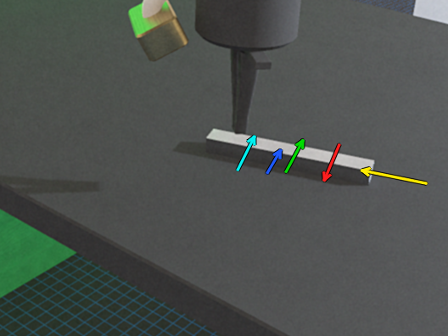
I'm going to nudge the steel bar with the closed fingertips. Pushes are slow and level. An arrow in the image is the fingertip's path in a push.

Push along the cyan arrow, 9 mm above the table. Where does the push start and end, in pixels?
From (237, 169) to (254, 136)

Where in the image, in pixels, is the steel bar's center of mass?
(288, 156)

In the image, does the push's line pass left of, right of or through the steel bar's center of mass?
Left of it

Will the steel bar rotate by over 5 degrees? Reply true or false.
true
